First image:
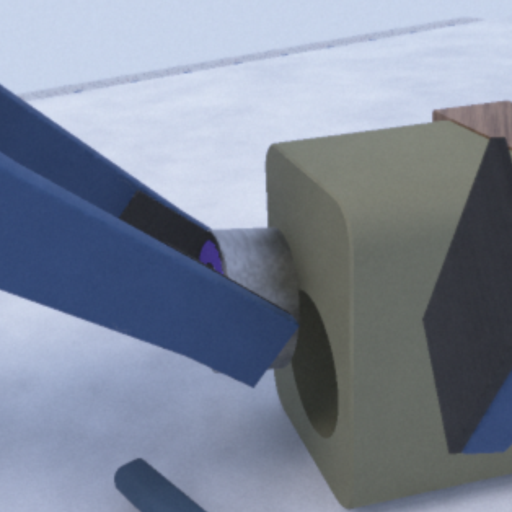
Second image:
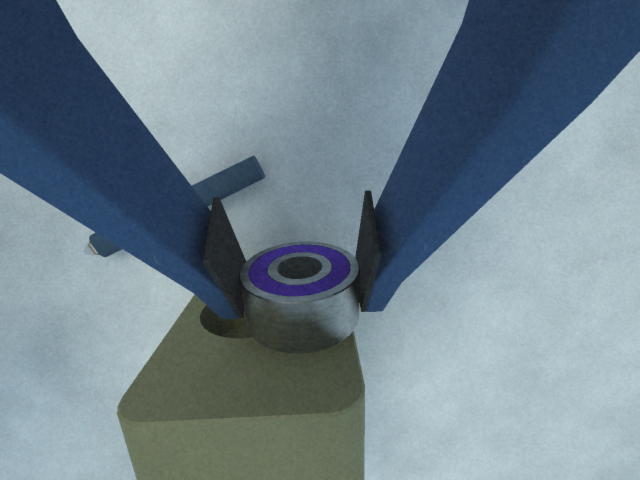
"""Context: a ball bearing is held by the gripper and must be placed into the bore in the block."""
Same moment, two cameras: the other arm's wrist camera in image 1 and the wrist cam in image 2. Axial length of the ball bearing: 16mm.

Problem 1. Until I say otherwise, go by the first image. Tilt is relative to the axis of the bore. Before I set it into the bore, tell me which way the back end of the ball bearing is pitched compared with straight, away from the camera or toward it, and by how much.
Toward the camera by 3°
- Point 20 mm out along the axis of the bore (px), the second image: (247, 251)
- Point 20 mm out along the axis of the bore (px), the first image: (225, 379)
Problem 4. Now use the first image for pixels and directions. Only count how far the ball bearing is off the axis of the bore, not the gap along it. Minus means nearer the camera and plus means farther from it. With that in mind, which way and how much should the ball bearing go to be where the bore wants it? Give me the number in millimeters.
-10 mm
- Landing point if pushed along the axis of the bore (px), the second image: (303, 320)
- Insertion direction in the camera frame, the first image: [0.97, -0.15, 0.19]
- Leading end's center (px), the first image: (275, 297)
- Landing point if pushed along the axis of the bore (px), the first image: (286, 295)
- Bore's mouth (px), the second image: (253, 307)
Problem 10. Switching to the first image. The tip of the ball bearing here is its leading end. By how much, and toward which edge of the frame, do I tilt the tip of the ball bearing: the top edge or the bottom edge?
6° toward the top edge
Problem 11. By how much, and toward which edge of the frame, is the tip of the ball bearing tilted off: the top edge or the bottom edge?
6° toward the bottom edge
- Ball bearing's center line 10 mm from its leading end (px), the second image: (301, 284)
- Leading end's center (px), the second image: (303, 312)
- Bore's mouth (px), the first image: (311, 363)
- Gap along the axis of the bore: 3 mm
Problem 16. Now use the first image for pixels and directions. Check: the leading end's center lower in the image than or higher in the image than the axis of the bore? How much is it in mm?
16 mm higher
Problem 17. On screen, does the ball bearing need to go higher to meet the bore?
No
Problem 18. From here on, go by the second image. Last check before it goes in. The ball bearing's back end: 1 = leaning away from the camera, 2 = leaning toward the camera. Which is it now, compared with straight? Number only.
2
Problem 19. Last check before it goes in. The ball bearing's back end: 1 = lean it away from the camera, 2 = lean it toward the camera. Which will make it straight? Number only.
1
